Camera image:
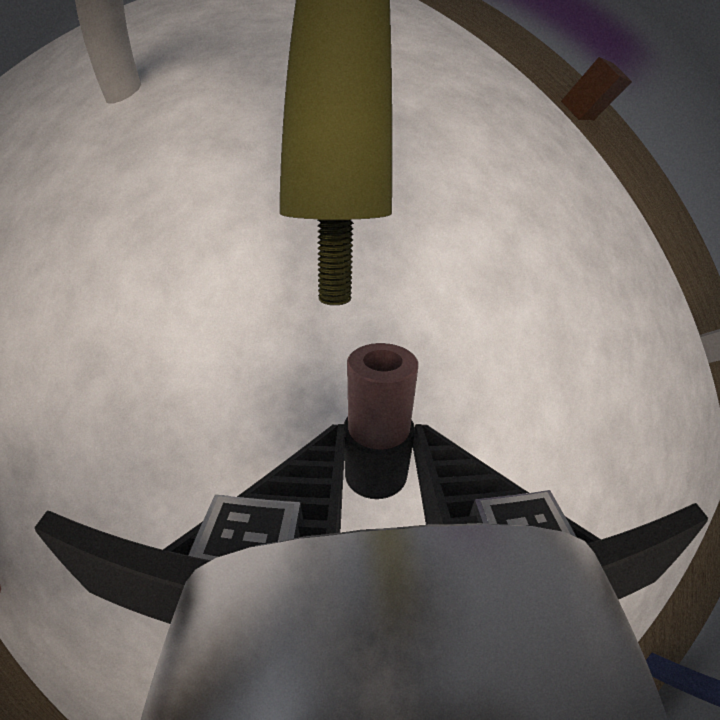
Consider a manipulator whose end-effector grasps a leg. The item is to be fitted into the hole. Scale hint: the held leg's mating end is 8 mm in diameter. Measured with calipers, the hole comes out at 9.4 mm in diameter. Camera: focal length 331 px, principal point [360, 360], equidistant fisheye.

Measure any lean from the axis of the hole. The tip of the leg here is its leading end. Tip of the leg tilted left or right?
Left
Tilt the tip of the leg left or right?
Right
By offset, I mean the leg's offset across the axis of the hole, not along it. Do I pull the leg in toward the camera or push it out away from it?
Pull it in toward the camera, 6.5 mm.
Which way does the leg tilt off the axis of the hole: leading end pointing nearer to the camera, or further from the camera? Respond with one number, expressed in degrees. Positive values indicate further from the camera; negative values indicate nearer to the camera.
1
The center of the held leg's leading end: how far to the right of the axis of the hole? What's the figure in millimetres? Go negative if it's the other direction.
-11.4
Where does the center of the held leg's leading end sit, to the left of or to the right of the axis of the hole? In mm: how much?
11.4 mm left
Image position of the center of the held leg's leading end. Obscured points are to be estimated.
[334, 299]
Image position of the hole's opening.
[382, 360]
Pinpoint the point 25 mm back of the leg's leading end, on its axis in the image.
[335, 192]
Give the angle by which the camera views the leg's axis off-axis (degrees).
67
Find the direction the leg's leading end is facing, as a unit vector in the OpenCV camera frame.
[-0.03, 0.83, 0.55]
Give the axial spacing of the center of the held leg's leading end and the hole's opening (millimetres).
12.8
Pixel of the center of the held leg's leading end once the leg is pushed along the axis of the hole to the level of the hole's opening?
[336, 346]
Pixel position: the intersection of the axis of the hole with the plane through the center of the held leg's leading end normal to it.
[385, 310]
